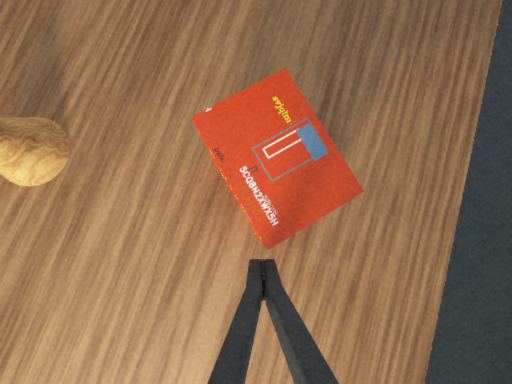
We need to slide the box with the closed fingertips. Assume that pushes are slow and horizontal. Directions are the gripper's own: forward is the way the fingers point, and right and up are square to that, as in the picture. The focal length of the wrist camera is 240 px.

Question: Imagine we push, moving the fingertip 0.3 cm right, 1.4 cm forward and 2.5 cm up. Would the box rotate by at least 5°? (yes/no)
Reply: no

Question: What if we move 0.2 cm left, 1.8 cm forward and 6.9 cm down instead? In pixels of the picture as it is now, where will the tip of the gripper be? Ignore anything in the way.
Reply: (254, 323)

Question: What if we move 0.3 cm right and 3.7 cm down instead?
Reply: (264, 312)

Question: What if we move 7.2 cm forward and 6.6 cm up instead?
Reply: (259, 141)

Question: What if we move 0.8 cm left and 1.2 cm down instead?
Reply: (248, 284)
